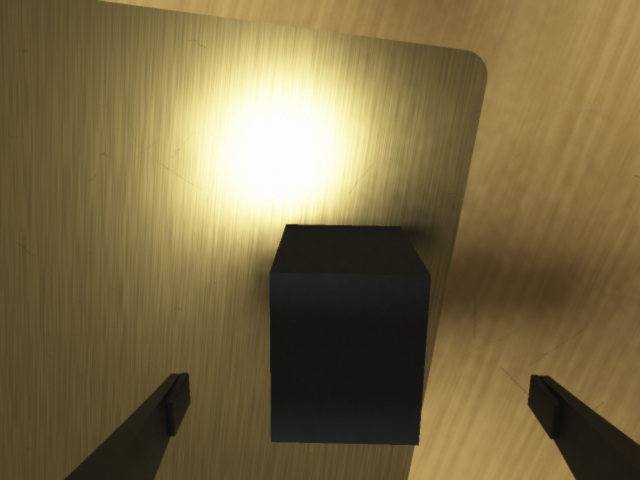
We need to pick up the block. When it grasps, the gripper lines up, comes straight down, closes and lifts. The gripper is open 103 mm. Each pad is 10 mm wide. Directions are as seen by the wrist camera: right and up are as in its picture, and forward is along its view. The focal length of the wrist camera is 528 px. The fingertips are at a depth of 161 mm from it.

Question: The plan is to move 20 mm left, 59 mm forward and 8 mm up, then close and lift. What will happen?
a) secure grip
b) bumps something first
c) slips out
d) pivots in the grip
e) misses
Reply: a

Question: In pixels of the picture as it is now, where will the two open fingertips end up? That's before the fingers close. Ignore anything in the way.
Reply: [175, 329] and [422, 330]

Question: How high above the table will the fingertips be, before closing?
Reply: 26 mm

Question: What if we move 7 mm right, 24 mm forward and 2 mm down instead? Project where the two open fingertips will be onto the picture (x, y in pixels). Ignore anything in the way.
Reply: [227, 372] and [521, 374]

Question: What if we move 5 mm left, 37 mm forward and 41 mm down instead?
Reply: [200, 467] and [474, 469]

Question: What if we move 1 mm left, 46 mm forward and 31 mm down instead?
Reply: [215, 433] and [478, 435]

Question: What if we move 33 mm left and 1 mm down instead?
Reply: [82, 389] and [419, 391]

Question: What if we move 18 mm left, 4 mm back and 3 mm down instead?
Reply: [127, 400] and [472, 402]

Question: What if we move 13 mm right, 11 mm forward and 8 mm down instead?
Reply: [237, 402] and [555, 405]

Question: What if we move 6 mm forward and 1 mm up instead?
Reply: [194, 379] and [521, 381]

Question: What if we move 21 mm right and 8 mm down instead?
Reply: [258, 413] and [597, 416]
